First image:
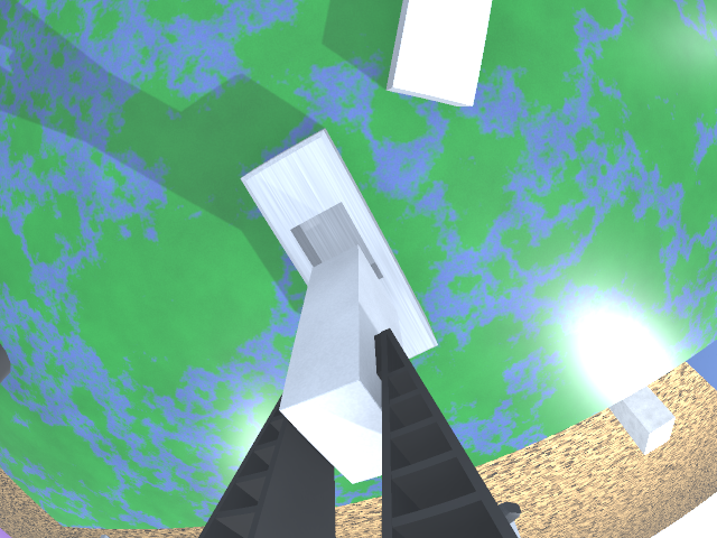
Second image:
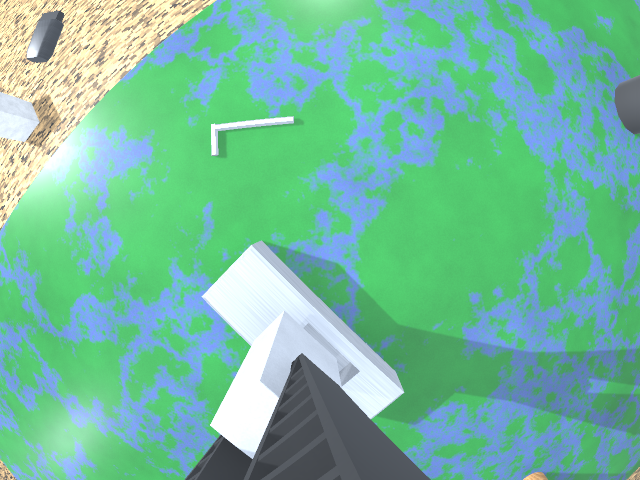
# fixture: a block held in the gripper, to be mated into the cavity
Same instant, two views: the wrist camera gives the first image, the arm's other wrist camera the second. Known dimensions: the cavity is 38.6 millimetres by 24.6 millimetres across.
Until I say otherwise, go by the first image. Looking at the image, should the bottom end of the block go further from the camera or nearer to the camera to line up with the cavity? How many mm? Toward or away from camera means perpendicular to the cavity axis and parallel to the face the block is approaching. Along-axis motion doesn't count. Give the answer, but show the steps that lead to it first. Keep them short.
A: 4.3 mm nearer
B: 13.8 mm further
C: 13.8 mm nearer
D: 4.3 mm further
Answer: The first image: leading end at (355, 290), cavity at (337, 254)
The second image: leading end at (295, 349), cavity at (317, 362)
Let g be the gap along the axis, d the offset away from the first image's camera, and s the offset to the right in the first image
s ≈ 6.4 mm
In the first image it looks 15.4 mm out along the axis: 0.35 g + 0.94 d - 0.05 s = 15.4
In the second image it looks -5.9 mm out along the axis: 0.42 g - 0.83 d + 0.36 s = -5.9
Solving: g = 7.8 mm, d = 13.8 mm
Answer: C
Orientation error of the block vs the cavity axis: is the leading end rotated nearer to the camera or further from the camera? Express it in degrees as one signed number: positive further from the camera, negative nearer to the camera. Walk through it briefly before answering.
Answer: If it were straight, the block would be seen about 26° from end-on
It's seen about 28° from end-on
Its rear end leans 28 - 26 = 2° further from the camera, so its leading end points nearer to the camera
Answer: -2
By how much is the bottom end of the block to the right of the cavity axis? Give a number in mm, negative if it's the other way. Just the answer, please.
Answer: 6.4
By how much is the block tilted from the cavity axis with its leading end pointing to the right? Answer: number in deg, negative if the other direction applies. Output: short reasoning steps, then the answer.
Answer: Leading end at (355, 290)
50 mm back along its center line: (355, 365)
If it were straight, that would be at (364, 360)
The difference has a component of 9.0 px to the left
At about 3.23 px/mm, that's 9.0 / 3.23 = 2.8 mm
Its rear end leans asin(2.8 / 50) = 3° that way, so its leading end points to the right
Answer: 3
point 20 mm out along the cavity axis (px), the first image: (338, 272)
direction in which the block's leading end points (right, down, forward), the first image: [0.00, -0.42, 0.91]
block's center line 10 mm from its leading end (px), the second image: (294, 356)
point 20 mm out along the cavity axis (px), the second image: (316, 380)
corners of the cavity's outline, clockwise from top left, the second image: (275, 353), (308, 322), (360, 371), (326, 398)
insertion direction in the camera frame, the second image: [0.03, -0.07, 1.00]
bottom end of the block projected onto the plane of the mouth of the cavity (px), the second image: (296, 343)
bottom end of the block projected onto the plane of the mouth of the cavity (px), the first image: (355, 282)
